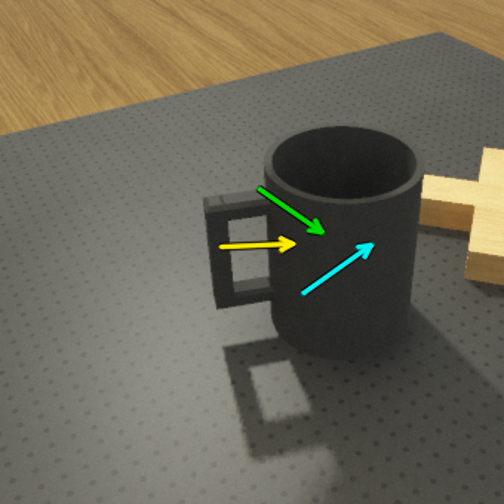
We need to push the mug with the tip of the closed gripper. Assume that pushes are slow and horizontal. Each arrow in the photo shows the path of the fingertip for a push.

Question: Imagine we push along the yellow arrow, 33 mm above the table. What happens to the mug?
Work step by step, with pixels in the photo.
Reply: The push goes from (221, 246) to (292, 243).
In the photo, it goes mostly right.
The center of mass is at (328, 252). Projected to the push's height, it's at (328, 261).
The push's line passes above the center of mass.
Pushing right, above the center of mass, turns it clockwise.
Answer: It slides, and turns clockwise by about 10° (seen from above).
